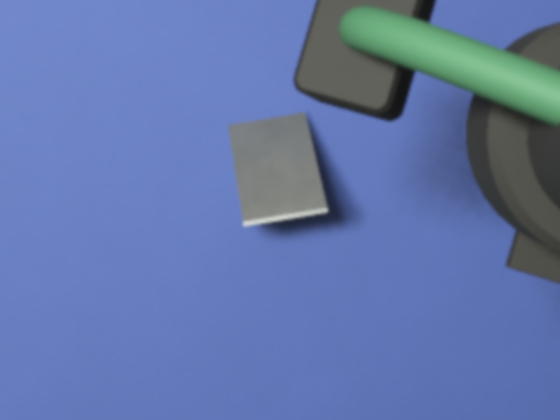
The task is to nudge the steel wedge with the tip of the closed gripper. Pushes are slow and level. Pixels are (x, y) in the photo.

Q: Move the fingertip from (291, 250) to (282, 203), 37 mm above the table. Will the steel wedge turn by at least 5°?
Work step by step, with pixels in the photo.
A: In the photo, it goes mostly up.
The center of mass is at (277, 179).
The push's line passes through the center of mass.
Pushing up, through the center of mass, slides it with almost no turn.
Answer: No
